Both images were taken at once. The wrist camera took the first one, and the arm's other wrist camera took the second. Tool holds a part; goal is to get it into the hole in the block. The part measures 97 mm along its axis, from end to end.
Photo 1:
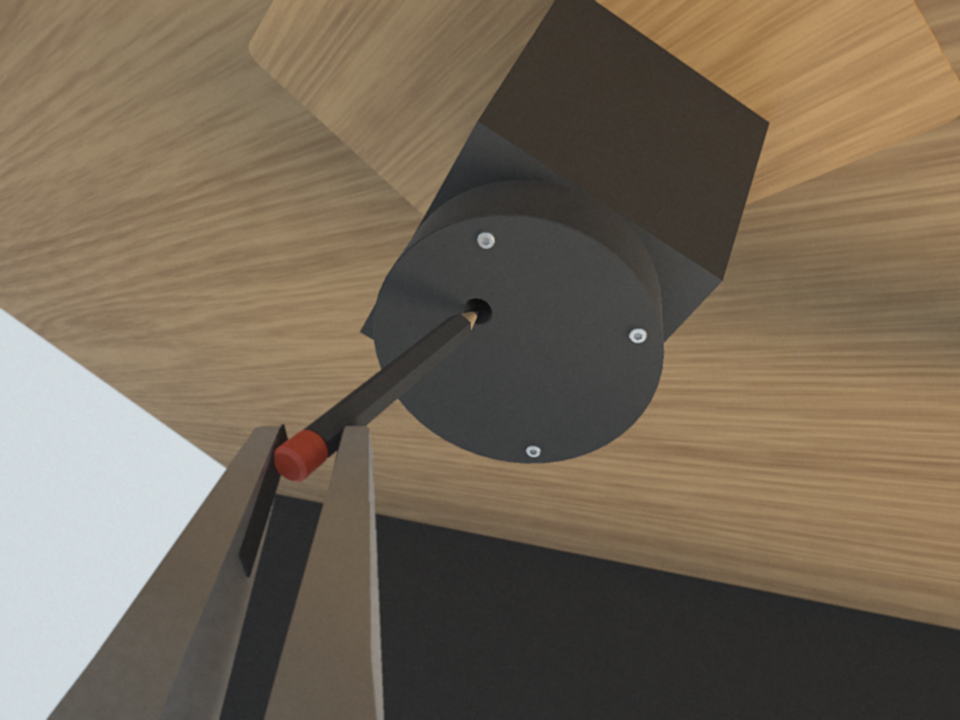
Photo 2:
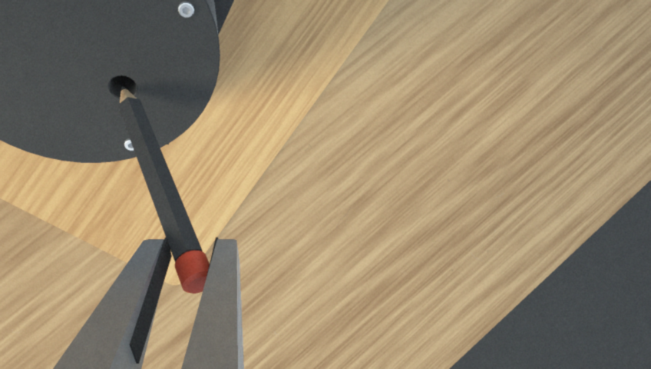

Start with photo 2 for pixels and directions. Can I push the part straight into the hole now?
No. Swing the part's tail end 16 degrees to the left, pivoting on its leading end. Then guide it straight in.
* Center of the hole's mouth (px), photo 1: (477, 311)
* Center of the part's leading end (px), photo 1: (477, 312)
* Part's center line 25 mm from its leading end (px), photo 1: (441, 341)
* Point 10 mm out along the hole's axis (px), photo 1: (471, 326)
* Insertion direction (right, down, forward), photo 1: [0.20, -0.55, 0.81]
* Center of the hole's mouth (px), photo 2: (123, 87)
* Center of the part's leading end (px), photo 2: (122, 87)
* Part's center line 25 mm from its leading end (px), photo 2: (138, 127)
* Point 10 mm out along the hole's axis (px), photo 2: (121, 101)
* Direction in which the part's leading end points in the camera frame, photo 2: [-0.44, -0.67, 0.59]
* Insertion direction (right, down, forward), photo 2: [-0.20, -0.66, 0.72]
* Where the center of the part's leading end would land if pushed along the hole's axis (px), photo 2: (122, 87)
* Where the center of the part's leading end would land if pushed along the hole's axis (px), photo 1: (477, 312)
